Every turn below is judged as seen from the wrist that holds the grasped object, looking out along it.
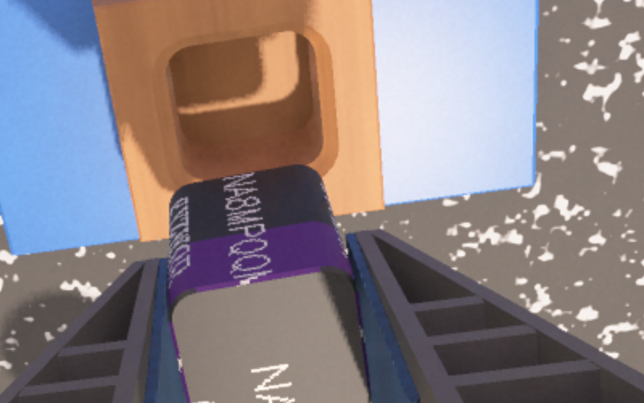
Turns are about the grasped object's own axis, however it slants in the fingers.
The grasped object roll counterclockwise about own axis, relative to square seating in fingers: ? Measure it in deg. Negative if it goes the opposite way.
2
